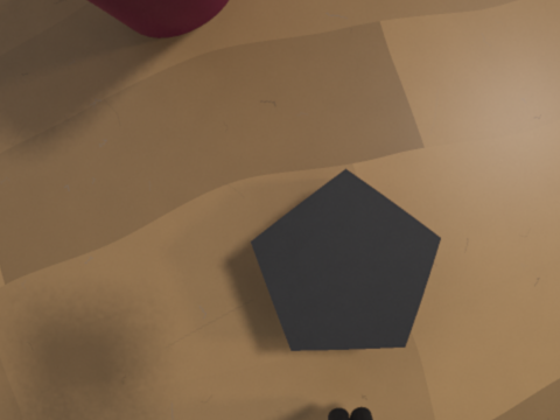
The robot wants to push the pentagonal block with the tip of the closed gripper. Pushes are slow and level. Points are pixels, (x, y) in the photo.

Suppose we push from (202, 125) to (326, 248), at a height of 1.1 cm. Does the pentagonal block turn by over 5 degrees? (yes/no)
no
